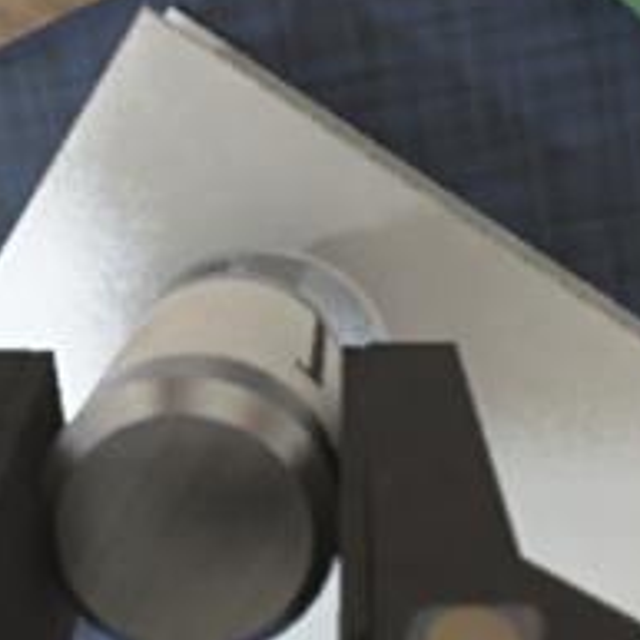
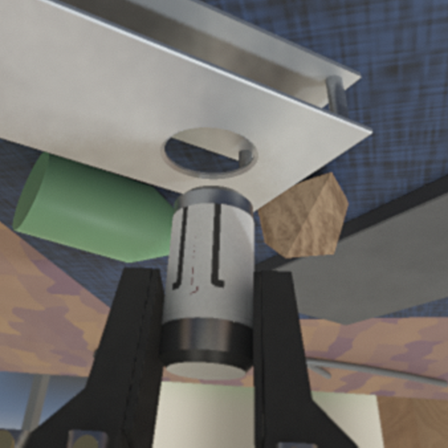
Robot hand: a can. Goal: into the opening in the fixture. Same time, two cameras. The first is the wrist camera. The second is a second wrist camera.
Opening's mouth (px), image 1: [264, 373]
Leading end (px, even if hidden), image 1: [237, 374]
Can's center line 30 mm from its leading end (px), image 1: [201, 483]
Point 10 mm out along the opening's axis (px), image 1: [257, 400]
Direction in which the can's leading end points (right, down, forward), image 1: [0.00, -0.29, 0.96]
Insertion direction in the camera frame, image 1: [0.00, -0.29, 0.96]
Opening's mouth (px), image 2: [209, 155]
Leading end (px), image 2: [214, 200]
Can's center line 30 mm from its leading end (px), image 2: [208, 322]
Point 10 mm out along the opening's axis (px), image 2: [207, 187]
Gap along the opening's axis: 12.1 mm
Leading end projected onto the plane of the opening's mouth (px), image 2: [215, 161]
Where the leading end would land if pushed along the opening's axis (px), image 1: [247, 343]
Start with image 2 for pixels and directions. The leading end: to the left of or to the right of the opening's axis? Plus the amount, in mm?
Right, 2.1 mm
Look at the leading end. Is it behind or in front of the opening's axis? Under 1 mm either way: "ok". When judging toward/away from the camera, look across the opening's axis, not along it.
Behind
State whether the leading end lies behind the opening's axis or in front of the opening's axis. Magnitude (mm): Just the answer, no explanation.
Behind, 3.2 mm
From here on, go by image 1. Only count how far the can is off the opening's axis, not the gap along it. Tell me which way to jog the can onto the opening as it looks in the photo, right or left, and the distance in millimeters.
Right, 2.7 millimeters
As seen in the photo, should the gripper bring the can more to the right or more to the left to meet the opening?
It should bring it more to the right.
